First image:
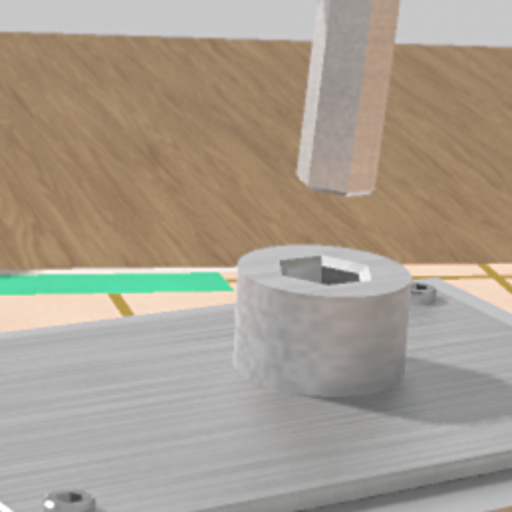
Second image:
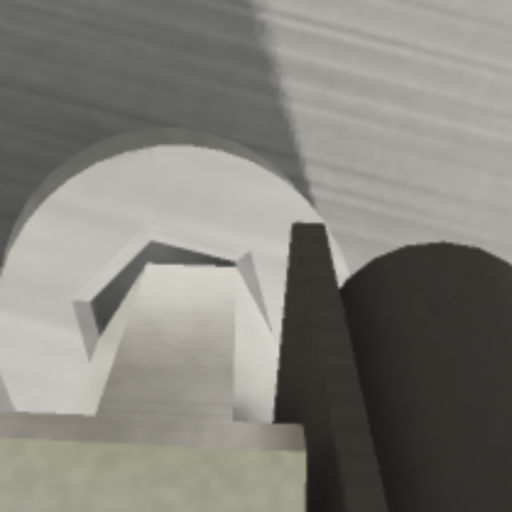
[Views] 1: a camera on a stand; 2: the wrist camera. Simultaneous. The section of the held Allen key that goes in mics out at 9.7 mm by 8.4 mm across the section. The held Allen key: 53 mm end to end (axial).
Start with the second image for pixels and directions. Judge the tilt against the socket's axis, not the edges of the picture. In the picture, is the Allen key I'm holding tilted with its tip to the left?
No

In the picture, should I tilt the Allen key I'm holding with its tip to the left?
Yes

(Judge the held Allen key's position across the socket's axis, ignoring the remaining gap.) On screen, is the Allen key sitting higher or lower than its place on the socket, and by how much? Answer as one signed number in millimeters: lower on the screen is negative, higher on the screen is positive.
+1 mm

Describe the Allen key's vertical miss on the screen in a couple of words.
Too far up

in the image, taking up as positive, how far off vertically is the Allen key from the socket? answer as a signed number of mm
+1 mm

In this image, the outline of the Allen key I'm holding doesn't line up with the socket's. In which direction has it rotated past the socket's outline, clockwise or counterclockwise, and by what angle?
Counterclockwise, 12.7°.
